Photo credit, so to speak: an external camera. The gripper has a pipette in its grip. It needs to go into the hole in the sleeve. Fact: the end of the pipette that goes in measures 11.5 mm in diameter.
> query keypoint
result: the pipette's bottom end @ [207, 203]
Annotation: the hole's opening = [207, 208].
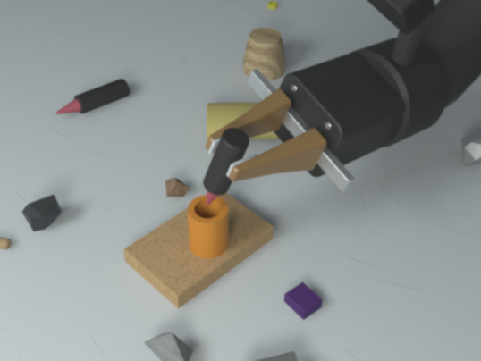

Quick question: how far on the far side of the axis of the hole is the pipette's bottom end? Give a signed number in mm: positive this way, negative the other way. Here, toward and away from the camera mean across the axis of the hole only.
-1.2

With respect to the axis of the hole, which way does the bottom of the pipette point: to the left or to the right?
left

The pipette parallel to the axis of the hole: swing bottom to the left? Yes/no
no

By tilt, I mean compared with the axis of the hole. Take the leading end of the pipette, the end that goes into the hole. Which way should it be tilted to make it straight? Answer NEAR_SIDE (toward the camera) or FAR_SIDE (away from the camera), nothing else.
NEAR_SIDE

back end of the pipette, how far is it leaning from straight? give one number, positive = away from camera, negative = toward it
-10°
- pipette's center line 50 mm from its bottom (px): [229, 153]
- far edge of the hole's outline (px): [207, 199]
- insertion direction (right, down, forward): [-0.03, 0.81, 0.58]
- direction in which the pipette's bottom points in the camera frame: [-0.30, 0.69, 0.66]
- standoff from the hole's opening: 5.7 mm
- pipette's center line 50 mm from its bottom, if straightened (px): [206, 142]
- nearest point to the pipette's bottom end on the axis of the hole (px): [207, 202]
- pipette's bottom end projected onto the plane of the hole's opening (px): [208, 210]
